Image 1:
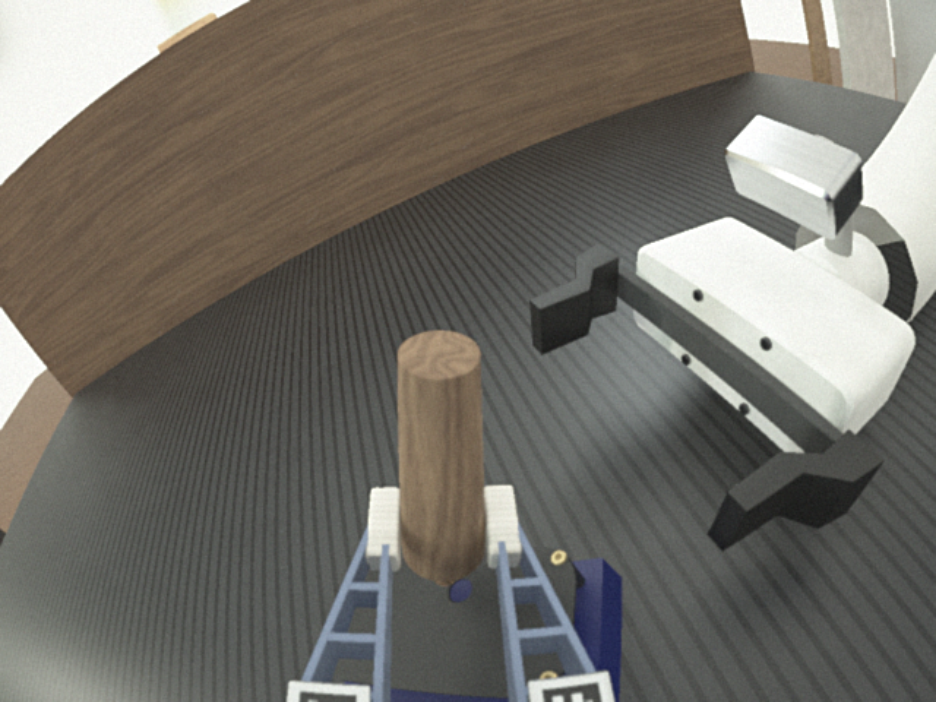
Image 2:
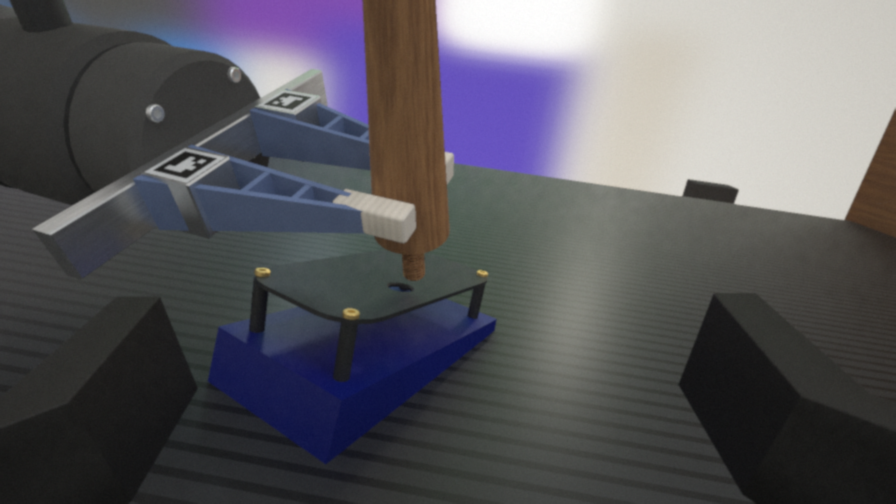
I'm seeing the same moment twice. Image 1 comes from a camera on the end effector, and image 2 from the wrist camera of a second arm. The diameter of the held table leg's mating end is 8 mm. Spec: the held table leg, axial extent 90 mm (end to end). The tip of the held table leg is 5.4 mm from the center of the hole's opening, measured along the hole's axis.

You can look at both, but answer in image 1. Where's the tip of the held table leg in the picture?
(444, 576)
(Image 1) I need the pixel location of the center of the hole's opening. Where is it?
(459, 589)
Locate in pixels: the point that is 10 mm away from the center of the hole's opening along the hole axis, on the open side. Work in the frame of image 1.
(444, 577)
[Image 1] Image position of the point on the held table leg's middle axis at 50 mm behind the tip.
(441, 483)
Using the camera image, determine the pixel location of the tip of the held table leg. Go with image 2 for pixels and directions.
(414, 274)
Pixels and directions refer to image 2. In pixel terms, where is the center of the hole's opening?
(400, 287)
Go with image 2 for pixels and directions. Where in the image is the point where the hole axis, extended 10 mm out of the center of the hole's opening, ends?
(405, 260)
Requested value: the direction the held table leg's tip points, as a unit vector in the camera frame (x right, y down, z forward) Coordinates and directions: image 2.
[-0.01, 0.74, 0.67]
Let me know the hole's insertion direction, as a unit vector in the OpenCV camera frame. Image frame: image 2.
[-0.19, 0.95, 0.25]
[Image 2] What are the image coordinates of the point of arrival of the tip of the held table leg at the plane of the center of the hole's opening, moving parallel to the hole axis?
(411, 288)
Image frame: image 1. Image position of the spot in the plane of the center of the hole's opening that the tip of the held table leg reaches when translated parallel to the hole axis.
(452, 582)
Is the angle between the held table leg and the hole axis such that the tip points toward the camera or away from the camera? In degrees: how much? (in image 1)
Away, 21 degrees
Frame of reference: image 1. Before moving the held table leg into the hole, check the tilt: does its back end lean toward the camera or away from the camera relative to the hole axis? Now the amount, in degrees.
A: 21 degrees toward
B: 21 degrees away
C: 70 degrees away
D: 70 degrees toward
A
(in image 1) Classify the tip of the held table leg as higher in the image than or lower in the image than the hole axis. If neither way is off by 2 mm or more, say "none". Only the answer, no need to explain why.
none
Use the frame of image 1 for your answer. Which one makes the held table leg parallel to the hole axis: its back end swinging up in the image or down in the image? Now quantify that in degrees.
Down, 21 degrees
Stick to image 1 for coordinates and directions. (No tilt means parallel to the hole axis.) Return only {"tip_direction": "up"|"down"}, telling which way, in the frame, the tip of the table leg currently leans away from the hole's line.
{"tip_direction": "down"}
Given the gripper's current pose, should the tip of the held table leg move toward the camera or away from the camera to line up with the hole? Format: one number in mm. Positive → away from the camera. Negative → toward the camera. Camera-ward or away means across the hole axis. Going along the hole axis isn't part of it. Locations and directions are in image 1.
-4
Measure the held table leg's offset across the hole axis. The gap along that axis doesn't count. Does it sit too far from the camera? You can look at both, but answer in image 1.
Yes.
